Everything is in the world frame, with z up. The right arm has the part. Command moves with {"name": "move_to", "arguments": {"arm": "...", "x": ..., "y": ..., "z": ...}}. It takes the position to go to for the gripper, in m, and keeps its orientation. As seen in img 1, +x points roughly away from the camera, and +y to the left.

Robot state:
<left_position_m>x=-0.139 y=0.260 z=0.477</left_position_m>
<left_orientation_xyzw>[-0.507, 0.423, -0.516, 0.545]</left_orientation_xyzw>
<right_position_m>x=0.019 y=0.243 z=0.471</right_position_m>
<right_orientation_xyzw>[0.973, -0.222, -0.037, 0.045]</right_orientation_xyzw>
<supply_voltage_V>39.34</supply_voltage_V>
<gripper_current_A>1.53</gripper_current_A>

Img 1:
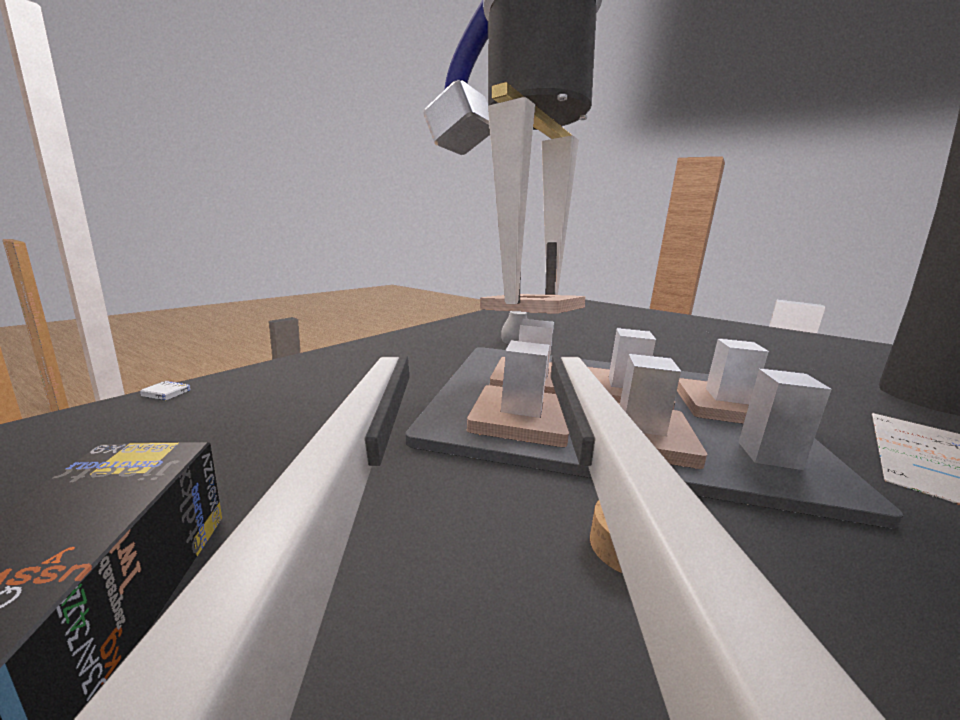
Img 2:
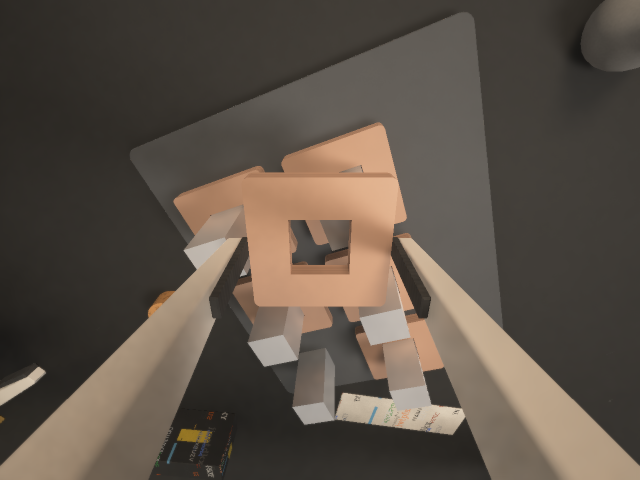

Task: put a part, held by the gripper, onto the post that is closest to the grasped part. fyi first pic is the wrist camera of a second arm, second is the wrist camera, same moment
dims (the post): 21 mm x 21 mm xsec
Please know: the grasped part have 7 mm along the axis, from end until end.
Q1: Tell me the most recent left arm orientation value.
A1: [-0.507, 0.423, -0.516, 0.545]

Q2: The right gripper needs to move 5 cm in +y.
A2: {"name": "move_to", "arguments": {"arm": "right", "x": 0.019, "y": 0.293, "z": 0.471}}
